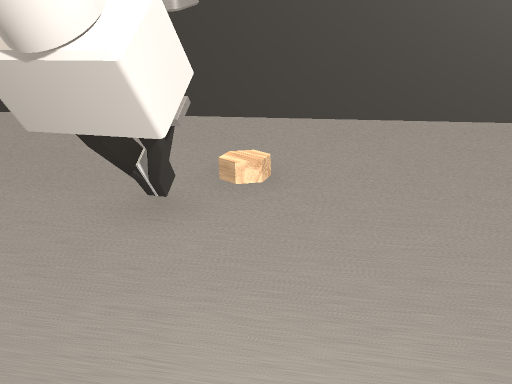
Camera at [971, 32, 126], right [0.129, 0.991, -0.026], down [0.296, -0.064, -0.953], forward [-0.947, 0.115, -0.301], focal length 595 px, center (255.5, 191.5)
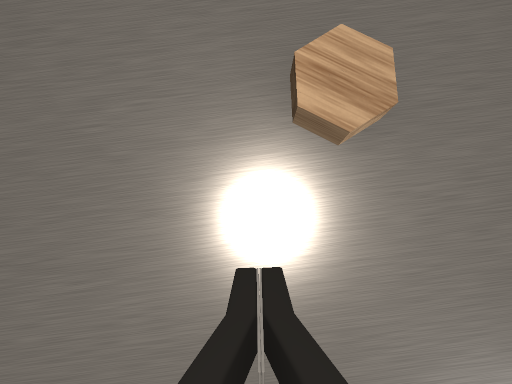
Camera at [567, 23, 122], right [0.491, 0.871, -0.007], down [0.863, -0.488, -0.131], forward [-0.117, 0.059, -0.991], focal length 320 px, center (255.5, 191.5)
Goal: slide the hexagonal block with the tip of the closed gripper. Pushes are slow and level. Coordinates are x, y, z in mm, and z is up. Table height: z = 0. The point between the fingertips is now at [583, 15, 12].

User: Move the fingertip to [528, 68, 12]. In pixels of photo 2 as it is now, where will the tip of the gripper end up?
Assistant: [311, 79]

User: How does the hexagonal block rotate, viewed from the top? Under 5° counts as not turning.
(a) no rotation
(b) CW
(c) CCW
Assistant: b
